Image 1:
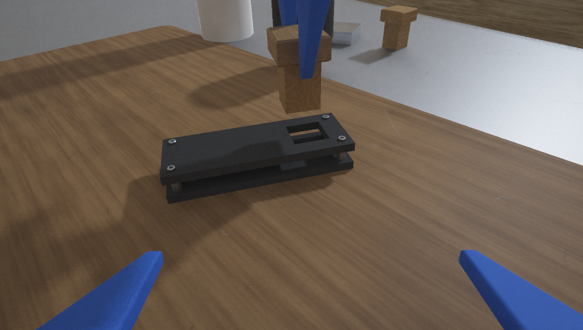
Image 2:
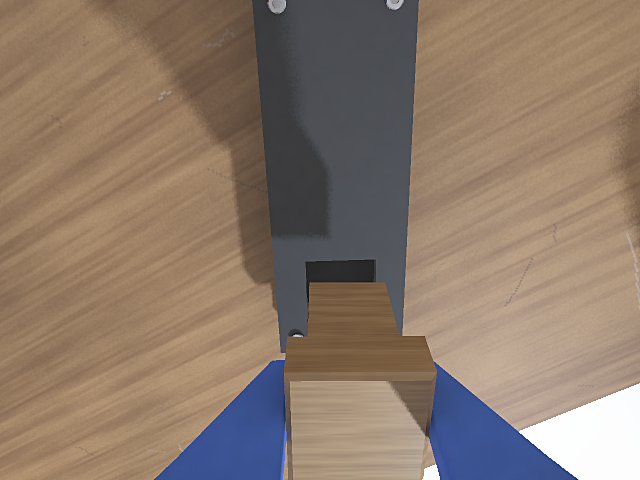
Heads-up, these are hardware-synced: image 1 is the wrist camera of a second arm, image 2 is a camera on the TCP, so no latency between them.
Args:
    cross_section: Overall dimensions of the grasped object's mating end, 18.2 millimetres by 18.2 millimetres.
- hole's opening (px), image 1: (307, 132)
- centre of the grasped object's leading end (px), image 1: (299, 104)
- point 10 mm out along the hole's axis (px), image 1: (306, 116)
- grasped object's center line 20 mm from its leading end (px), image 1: (298, 67)
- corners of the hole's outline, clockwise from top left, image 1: (285, 126), (318, 121), (329, 138), (294, 144)
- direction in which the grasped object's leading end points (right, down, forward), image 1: [0.04, 0.81, 0.58]
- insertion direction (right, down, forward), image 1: [0.04, 0.81, 0.58]
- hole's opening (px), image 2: (340, 291)
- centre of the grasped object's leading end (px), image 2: (346, 314)
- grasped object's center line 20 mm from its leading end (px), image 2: (351, 367)
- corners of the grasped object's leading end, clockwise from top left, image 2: (309, 282), (385, 282), (381, 344), (310, 344)
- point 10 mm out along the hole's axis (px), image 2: (342, 310)
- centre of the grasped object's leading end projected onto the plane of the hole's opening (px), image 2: (342, 279)
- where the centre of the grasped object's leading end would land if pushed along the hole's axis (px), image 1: (300, 133)
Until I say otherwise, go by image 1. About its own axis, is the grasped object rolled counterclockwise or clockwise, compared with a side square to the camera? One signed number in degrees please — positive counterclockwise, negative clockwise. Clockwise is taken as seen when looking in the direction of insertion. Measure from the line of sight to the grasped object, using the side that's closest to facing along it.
+13.5
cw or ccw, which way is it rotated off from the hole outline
cw
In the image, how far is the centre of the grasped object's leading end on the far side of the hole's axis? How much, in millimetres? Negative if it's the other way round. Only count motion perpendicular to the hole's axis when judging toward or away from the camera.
-0.5
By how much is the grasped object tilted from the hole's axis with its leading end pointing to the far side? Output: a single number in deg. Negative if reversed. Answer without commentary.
0.0
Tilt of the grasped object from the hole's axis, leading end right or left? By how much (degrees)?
0.0°
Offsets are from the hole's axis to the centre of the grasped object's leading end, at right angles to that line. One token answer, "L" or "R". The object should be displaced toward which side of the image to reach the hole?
R
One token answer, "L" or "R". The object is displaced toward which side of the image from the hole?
L
